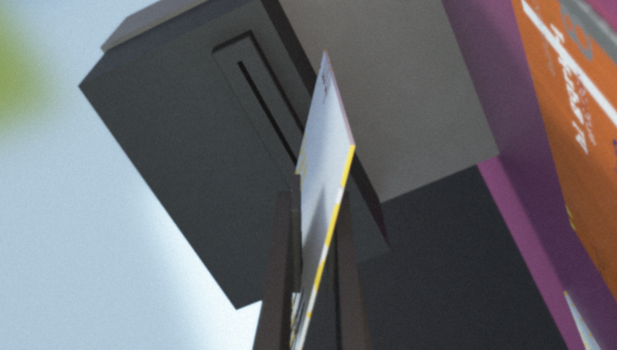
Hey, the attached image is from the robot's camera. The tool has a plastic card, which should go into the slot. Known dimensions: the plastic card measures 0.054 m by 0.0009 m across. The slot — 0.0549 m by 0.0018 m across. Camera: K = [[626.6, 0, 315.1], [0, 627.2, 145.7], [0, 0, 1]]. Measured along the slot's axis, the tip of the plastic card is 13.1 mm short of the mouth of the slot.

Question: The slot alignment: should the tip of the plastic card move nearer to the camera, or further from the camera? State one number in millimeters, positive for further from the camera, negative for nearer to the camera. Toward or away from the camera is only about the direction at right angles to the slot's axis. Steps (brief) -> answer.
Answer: Tip at [306, 131], slot at [277, 130]
Gap along the axis ≈ 13.1 mm
Pushed straight in, it lands at [305, 114]
Its miss has a component of 16.1 px nearer to the camera
Scale that way ≈ 2.66 px/mm
Offset = 16.1 / 2.66 = 6.1 mm
Answer: 6.1
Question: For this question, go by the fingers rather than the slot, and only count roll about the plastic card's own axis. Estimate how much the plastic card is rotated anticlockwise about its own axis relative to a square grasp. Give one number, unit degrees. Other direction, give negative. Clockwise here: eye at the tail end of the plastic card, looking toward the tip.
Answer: -13
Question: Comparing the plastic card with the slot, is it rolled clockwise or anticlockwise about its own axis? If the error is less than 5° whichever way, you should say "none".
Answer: Clockwise
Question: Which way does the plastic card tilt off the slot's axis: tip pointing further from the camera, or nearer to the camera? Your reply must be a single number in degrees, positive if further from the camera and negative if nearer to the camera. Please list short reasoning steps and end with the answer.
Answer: Tip at [306, 131]
50 mm back along its center line: [311, 197]
If it were straight, that would be at [308, 220]
The difference has a component of 22.5 px nearer to the camera
At about 3.41 px/mm, that's 22.5 / 3.41 = 6.6 mm
Its tail end leans asin(6.6 / 50) = 8° that way, so its tip points further from the camera
Answer: 8
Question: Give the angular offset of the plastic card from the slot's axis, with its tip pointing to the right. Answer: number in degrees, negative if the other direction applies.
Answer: -1
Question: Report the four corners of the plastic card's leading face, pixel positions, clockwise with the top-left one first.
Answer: [322, 53], [325, 54], [290, 203], [288, 202]
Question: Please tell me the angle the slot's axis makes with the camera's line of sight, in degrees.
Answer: 26°
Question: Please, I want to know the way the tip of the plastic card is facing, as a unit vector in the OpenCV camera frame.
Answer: [-0.04, -0.34, 0.94]
